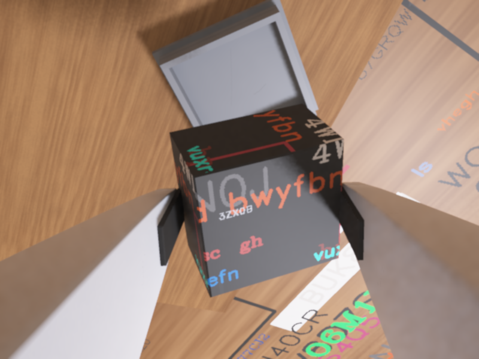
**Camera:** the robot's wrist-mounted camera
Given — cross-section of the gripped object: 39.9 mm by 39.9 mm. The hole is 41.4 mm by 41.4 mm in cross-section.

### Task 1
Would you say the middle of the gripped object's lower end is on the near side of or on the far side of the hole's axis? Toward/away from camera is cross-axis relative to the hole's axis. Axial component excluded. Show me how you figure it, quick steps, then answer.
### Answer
Leading end at (242, 176), hole at (243, 92)
Gap along the axis ≈ 48.8 mm
Pushed straight in, it lands at (225, 100)
Its miss has a component of 3.1 px to the far side
Scale that way ≈ 2.36 px/mm
Offset = 3.1 / 2.36 = 1.3 mm
So: Far side
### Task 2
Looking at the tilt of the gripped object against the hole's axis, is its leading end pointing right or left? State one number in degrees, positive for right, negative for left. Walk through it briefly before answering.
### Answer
Leading end at (242, 176)
20 mm back along its center line: (266, 211)
If it were straight, that would be at (252, 219)
The difference has a component of 16.1 px right
At about 3.66 px/mm, that's 16.1 / 3.66 = 4.4 mm
Its tail end leans asin(4.4 / 20) = 13° that way, so its leading end points left
So: -13
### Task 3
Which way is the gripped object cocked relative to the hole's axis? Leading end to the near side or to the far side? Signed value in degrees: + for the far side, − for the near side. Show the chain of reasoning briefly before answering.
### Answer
Leading end at (242, 176)
20 mm back along its center line: (266, 211)
If it were straight, that would be at (252, 219)
The difference has a component of 2.6 px to the near side
At about 2.73 px/mm, that's 2.6 / 2.73 = 1.0 mm
Its tail end leans asin(1.0 / 20) = 3° that way, so its leading end points to the far side
So: 3
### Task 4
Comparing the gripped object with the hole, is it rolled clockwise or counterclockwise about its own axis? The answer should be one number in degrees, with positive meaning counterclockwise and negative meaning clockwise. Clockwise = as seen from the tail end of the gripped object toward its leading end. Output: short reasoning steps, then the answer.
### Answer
Across its leading end, its midline runs from (180, 191) to (300, 161)
Matched to the hole, that would run from (186, 208) to (297, 144)
So it's rolled about 19° clockwise
So: -19
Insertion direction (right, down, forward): [-0.14, -0.60, 0.79]
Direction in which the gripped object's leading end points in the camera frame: [-0.34, -0.49, 0.80]
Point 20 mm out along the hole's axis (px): (250, 119)
